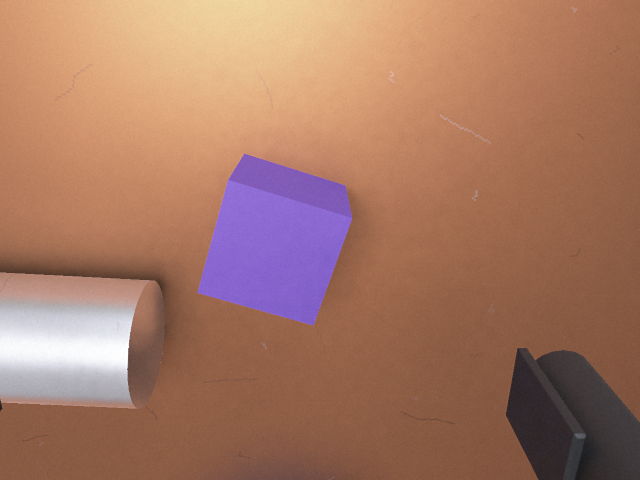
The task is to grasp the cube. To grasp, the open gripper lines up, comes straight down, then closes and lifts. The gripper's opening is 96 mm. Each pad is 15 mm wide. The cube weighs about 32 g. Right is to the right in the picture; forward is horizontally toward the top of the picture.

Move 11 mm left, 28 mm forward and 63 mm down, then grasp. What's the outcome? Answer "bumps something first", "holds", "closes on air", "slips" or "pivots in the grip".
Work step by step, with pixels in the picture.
Open fingertips: (61, 154) and (407, 161)
Their height above the table: 15 mm
Way in: clear.
The fingers overlap it by 18 mm from their tips.
They meet a corner or a slope.
That's too steep for friction to hold.
Answer: slips

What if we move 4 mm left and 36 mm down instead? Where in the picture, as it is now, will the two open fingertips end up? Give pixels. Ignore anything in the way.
(59, 289) and (443, 295)

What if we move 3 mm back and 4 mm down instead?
(10, 375) and (502, 382)

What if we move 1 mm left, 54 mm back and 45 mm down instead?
(113, 439) and (432, 443)

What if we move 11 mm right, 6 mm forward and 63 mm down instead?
(150, 232) and (478, 238)
